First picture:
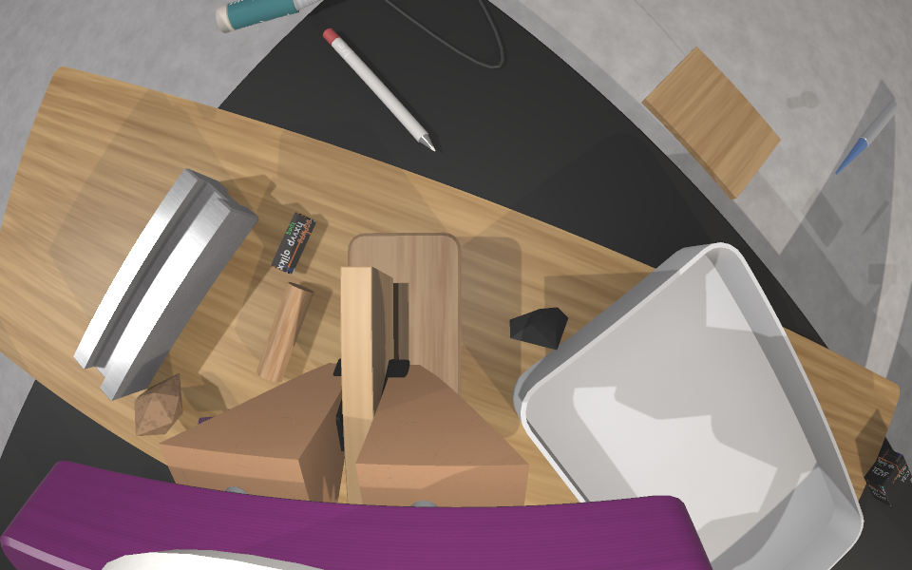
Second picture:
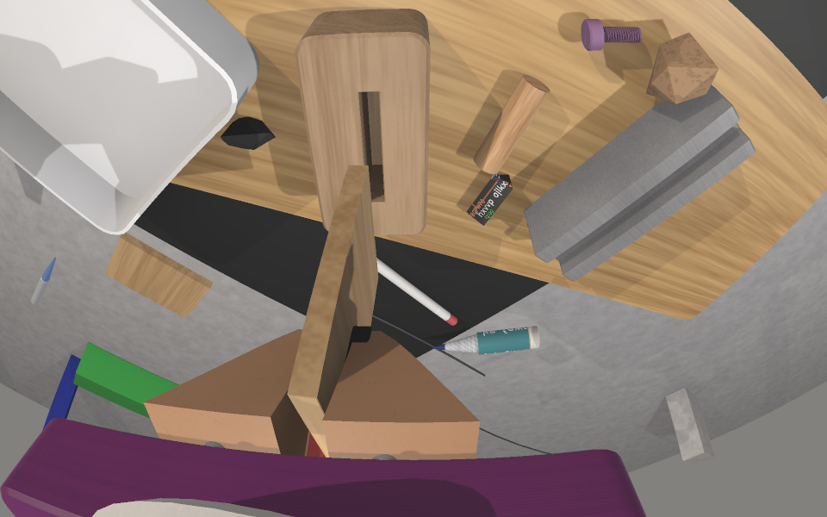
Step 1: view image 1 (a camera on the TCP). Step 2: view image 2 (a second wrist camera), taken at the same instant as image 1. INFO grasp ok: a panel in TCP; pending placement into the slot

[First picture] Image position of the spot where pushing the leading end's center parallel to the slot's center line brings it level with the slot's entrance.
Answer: (398, 340)
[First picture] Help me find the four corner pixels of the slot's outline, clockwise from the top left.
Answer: (390, 283), (408, 283), (409, 407), (391, 407)
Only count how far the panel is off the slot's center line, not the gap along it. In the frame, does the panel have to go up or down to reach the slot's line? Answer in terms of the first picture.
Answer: It has to go down in the frame.
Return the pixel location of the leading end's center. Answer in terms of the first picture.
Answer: (384, 355)
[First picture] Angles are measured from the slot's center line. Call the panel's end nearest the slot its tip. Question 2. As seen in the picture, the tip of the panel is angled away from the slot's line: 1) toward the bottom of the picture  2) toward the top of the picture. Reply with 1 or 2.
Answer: 1
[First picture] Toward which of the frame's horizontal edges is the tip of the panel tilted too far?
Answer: Toward the bottom edge
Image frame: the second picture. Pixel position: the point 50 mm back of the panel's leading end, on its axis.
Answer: (341, 344)
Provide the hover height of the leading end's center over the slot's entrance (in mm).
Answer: 45.9 mm
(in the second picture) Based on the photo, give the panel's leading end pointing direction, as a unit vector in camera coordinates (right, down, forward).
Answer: [0.07, -0.75, 0.66]
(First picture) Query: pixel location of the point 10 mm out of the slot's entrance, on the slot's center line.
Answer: (396, 349)
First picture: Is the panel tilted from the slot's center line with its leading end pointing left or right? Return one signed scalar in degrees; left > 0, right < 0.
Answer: 4
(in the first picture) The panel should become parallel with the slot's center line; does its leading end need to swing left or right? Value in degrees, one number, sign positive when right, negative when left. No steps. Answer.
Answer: 4
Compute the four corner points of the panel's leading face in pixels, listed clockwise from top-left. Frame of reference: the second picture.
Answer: (348, 164), (368, 165), (378, 276), (362, 275)
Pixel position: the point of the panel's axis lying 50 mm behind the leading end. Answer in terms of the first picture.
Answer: (371, 377)
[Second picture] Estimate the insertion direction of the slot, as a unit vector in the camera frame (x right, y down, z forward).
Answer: [0.00, -0.73, 0.68]
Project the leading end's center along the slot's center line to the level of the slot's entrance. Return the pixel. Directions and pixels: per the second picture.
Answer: (373, 157)
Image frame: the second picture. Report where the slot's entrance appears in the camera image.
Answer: (372, 152)
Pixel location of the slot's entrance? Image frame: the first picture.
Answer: (399, 346)
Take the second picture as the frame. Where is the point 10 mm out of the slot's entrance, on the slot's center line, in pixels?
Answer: (370, 164)
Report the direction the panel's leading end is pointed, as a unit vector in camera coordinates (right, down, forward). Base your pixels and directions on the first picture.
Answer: [-0.07, 0.02, 1.00]
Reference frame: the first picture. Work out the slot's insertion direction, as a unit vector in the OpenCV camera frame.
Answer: [0.00, -0.01, 1.00]
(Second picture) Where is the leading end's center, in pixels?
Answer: (364, 227)
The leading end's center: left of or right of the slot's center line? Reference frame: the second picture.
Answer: Right
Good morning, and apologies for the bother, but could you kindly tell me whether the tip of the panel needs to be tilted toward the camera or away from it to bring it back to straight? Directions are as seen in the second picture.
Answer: Away
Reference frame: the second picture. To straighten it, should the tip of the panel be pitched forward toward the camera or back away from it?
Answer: The tip should be pitched back away from the camera.
